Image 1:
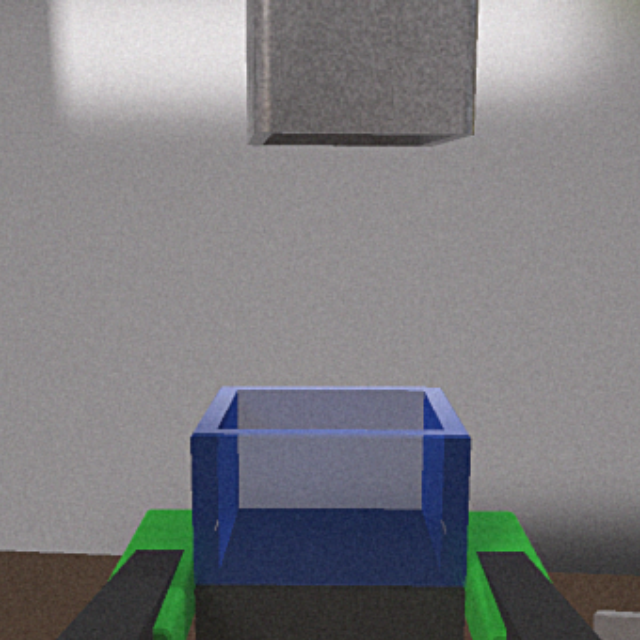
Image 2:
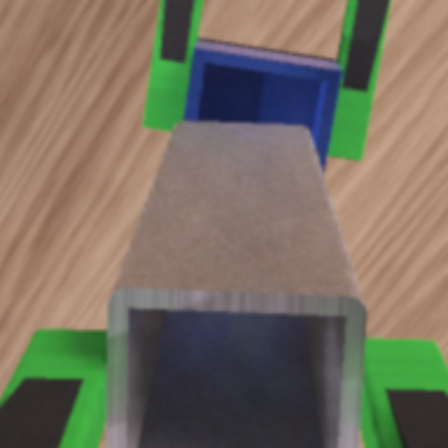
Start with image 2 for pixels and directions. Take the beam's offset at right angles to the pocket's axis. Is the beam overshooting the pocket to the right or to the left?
left
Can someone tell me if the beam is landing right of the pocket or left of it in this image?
It's landing left of it.
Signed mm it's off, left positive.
4 mm
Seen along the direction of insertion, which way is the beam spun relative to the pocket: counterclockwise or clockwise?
It's spun counterclockwise.
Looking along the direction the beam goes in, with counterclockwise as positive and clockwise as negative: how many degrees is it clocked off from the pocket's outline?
7°
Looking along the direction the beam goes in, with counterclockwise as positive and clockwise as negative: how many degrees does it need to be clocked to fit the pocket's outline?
-7°
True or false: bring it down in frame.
False
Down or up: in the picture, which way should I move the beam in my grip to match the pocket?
up
